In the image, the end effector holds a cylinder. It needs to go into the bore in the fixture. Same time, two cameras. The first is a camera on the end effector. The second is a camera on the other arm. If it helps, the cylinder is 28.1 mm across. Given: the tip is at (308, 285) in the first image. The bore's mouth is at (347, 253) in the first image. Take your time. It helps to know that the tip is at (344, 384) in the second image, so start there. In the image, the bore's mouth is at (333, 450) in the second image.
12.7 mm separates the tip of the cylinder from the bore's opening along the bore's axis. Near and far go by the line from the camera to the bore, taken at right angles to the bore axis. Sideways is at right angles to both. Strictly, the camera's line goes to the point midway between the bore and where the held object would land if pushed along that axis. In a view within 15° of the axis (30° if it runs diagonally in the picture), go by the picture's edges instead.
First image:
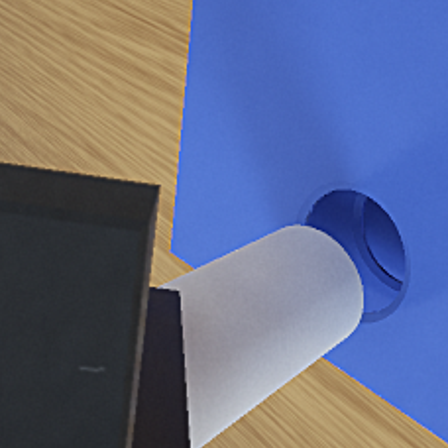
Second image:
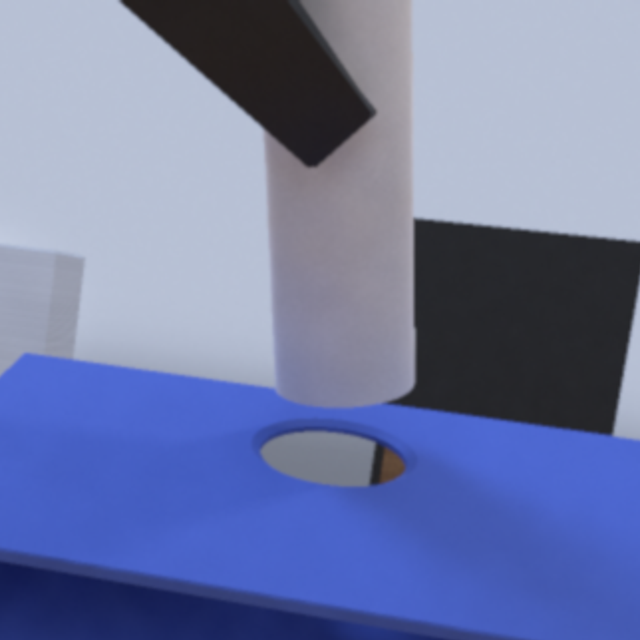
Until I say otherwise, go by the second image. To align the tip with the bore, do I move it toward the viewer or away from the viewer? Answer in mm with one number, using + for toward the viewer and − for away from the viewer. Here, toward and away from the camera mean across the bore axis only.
4.9

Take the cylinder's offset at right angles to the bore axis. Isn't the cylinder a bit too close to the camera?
No

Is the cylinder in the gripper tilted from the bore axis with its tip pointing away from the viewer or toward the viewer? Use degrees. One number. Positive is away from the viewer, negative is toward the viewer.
-1

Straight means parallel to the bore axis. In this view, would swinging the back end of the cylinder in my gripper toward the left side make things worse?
Yes

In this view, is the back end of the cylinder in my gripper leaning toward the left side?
Yes
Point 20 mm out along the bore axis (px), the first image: (289, 274)
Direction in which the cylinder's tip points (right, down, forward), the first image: [0.66, -0.24, 0.71]
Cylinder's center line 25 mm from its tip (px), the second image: (340, 263)
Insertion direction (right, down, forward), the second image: [-0.06, 0.90, 0.43]
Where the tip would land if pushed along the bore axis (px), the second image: (336, 441)
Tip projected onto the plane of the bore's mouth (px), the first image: (343, 271)

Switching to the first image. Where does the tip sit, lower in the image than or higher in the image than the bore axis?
Lower

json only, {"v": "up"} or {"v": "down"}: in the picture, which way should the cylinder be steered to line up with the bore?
{"v": "up"}
